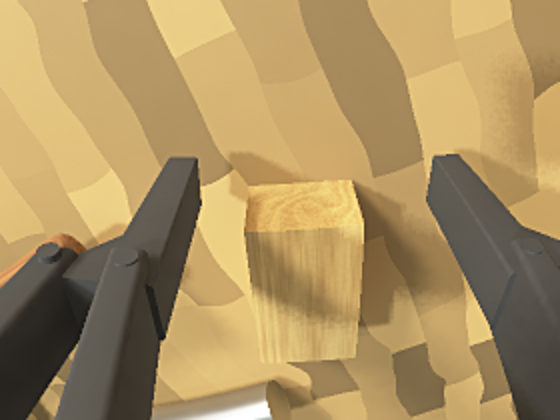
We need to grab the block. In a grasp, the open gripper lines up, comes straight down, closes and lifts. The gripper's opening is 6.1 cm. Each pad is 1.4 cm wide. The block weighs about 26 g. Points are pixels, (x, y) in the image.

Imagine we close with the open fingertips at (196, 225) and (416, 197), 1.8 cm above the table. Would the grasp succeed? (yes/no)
yes
